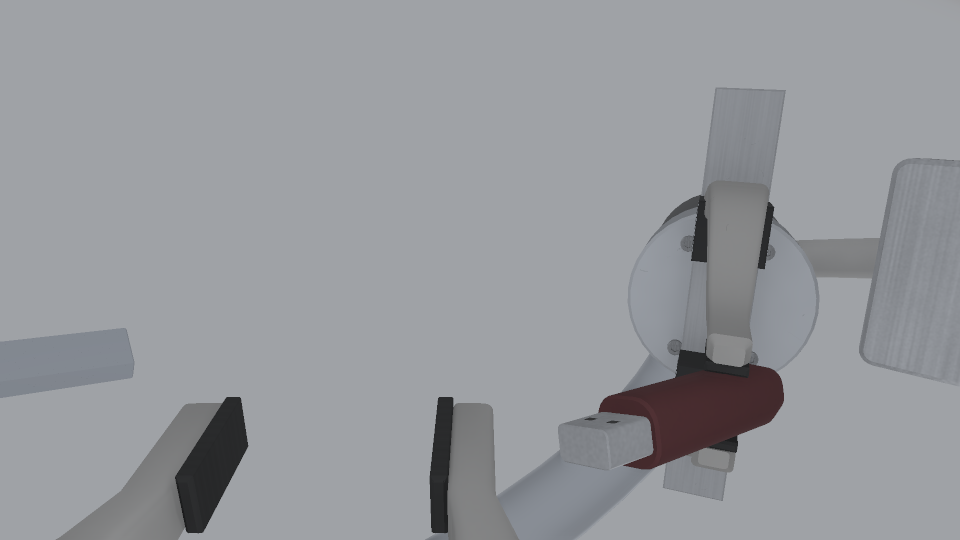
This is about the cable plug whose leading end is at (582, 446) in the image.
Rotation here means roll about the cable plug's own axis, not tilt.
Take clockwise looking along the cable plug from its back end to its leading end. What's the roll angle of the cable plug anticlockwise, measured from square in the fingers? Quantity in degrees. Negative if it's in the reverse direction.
-17
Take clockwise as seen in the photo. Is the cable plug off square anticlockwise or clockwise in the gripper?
Anticlockwise
